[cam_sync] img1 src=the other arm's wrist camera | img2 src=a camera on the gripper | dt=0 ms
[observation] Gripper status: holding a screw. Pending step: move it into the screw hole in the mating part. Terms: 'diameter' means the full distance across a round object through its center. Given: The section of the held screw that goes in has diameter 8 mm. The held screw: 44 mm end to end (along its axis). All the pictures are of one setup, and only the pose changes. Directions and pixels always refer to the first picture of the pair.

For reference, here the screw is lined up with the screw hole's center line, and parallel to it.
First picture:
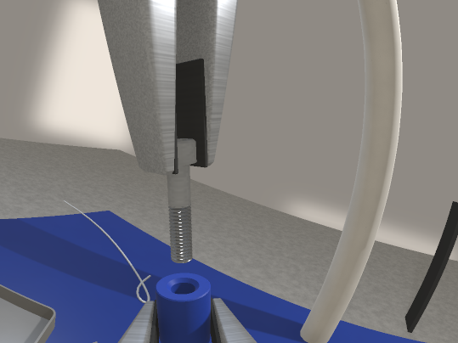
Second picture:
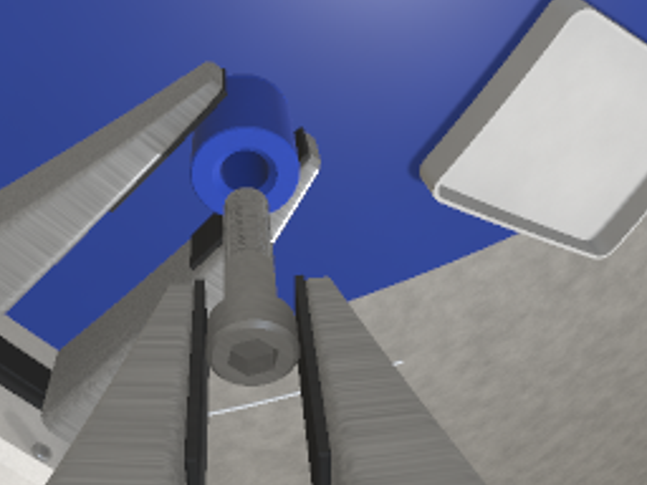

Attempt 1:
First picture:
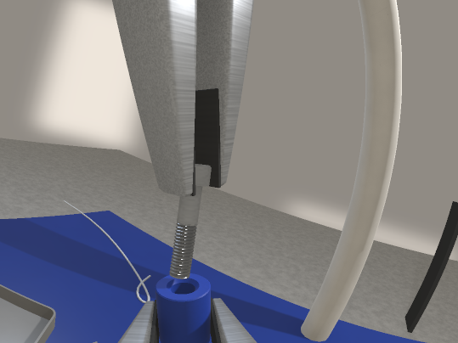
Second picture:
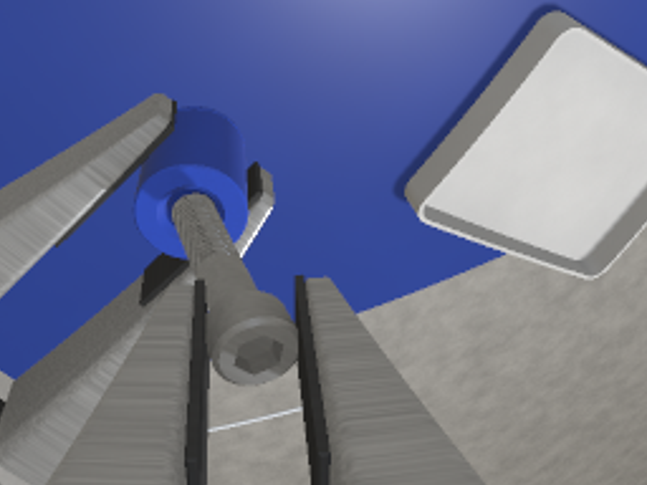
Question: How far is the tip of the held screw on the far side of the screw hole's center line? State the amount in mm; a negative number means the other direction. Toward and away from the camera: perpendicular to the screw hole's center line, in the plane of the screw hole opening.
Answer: 2

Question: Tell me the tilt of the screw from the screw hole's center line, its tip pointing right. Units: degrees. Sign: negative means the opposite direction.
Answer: -10

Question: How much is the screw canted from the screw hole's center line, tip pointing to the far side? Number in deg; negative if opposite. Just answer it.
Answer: -9
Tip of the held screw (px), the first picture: [179, 275]
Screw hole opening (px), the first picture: [182, 285]
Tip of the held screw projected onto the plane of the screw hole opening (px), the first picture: [179, 282]

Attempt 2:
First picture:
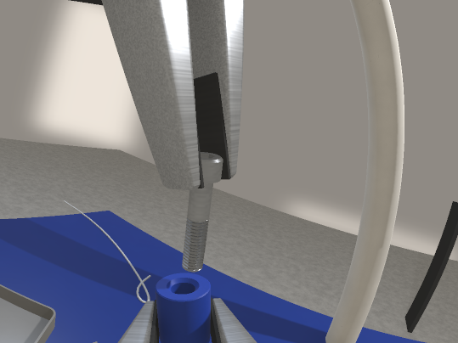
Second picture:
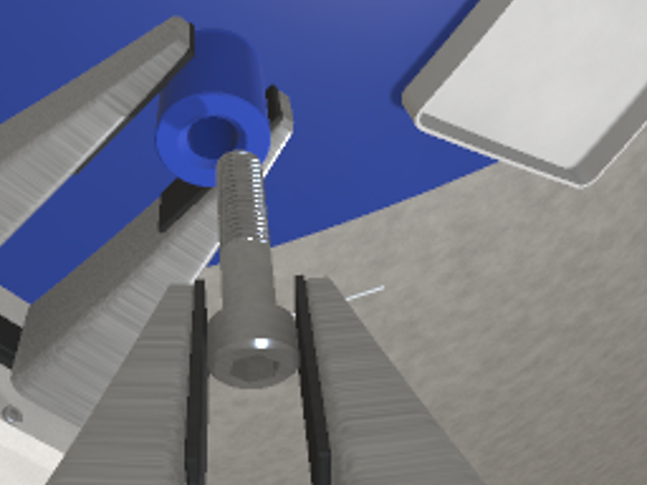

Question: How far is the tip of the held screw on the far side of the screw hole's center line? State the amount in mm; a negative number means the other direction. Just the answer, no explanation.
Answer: 2

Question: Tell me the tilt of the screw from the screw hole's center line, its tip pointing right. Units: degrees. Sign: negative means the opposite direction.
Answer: -7

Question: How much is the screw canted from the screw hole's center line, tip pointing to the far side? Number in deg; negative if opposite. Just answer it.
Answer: 6
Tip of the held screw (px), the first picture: [192, 266]
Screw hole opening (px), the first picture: [182, 285]
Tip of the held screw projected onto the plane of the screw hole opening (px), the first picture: [192, 281]

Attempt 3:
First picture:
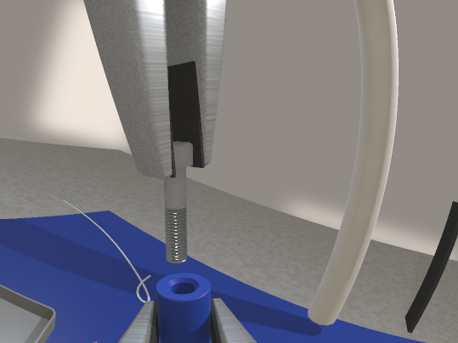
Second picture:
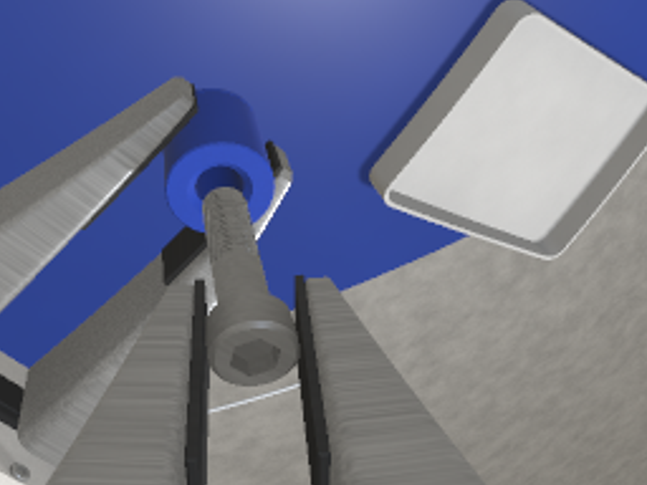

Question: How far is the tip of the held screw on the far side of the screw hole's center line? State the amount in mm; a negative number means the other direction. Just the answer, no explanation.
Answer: 2

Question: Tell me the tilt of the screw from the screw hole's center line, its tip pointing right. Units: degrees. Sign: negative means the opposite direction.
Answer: -1

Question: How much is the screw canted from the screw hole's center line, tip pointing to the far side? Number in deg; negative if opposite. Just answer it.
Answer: 0
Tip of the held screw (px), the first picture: [176, 259]
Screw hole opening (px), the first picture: [182, 285]
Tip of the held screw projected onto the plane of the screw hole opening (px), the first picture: [177, 282]

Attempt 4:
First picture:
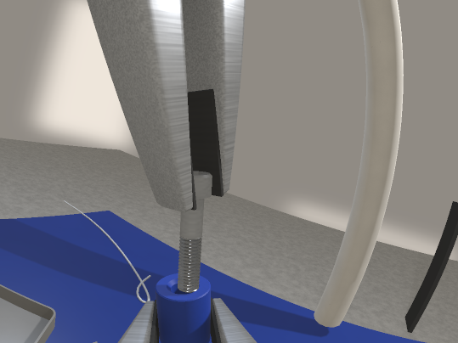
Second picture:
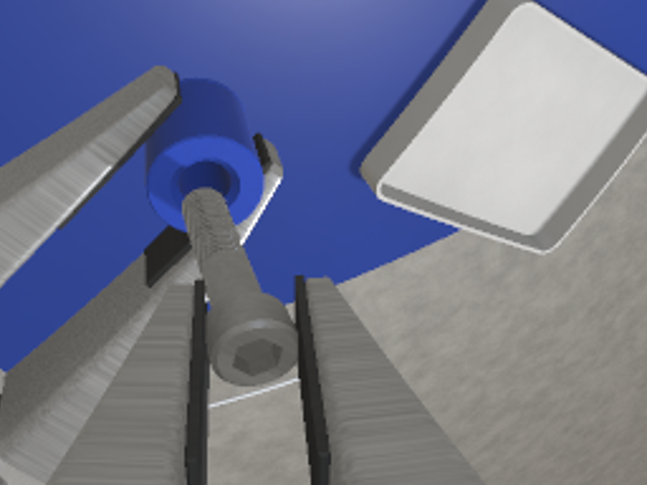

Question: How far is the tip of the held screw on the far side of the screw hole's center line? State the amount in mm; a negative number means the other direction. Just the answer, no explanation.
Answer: -3

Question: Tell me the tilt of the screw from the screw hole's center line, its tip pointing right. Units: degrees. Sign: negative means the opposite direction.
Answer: -4

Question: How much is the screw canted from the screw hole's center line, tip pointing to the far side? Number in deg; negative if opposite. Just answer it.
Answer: -3
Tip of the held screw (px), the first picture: [188, 287]
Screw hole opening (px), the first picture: [182, 285]
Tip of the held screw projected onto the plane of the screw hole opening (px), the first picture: [188, 289]

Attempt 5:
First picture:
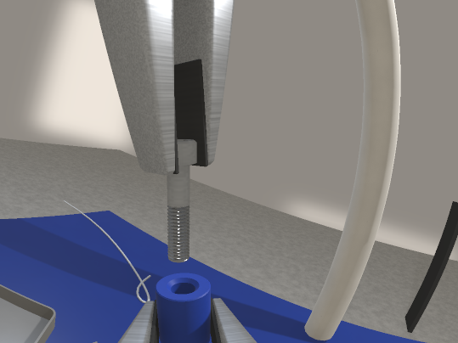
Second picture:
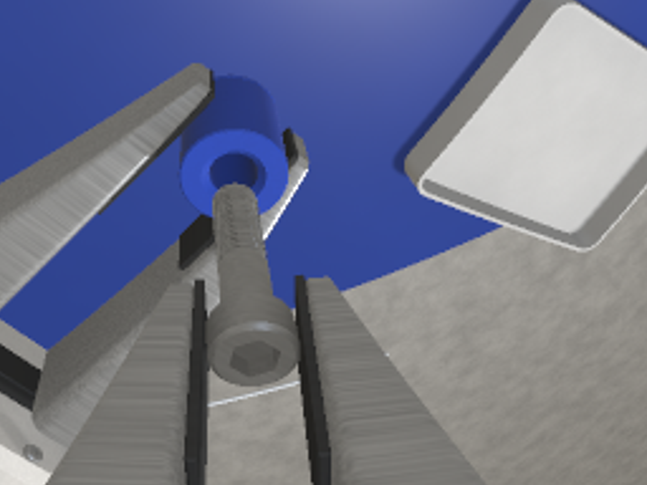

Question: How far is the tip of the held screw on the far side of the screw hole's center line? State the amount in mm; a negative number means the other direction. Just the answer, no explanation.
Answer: 1

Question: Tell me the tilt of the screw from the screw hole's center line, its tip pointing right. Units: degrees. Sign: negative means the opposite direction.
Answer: -2

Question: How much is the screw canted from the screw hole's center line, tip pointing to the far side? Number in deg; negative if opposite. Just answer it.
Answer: 0
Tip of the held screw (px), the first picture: [178, 258]
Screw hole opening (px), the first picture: [182, 285]
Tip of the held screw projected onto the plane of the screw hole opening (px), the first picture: [179, 284]
